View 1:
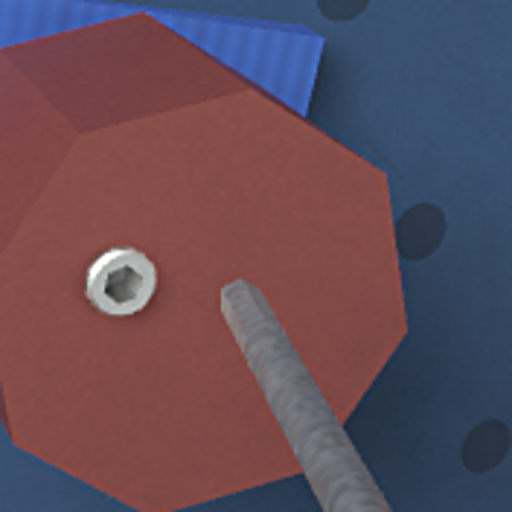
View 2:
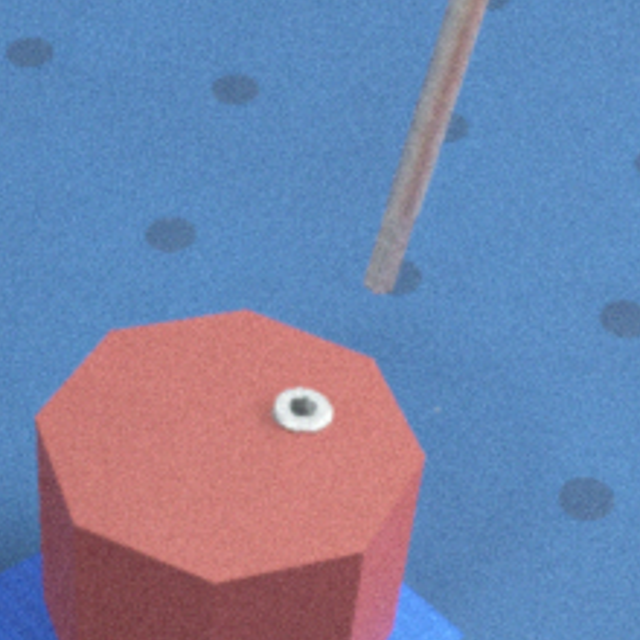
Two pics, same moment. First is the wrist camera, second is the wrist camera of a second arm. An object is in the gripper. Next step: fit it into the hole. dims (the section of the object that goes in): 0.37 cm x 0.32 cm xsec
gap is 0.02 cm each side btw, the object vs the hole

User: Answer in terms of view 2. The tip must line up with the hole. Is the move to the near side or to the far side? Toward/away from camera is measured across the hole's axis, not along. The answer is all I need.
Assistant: Far side
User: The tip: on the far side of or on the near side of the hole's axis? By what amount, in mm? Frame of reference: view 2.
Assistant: Near side, 6.3 mm
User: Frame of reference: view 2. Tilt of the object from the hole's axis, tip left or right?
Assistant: Left
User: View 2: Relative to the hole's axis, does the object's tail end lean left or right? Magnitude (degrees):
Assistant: Right, 8 deg
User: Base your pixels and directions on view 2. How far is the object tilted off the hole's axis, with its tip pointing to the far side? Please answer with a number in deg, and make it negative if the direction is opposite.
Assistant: -8
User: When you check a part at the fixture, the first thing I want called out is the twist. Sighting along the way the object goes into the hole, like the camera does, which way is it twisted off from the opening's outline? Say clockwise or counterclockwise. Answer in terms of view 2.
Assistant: counterclockwise
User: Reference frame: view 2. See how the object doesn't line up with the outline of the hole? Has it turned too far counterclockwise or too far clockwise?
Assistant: counterclockwise
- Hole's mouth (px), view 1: [123, 285]
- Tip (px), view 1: [239, 298]
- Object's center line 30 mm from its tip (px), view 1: [325, 454]
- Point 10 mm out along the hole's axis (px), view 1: [156, 326]
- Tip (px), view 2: [377, 286]
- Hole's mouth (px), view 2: [302, 406]
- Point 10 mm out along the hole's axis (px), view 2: [308, 345]
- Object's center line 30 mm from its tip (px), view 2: [457, 36]
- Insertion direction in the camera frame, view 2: [-0.15, 0.65, 0.75]
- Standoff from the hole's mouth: 25.4 mm
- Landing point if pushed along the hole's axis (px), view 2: [354, 450]
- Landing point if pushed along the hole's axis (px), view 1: [142, 196]
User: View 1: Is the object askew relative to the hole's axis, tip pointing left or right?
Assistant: Right
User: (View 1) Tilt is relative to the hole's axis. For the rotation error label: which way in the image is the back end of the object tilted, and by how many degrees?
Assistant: Left, 11°
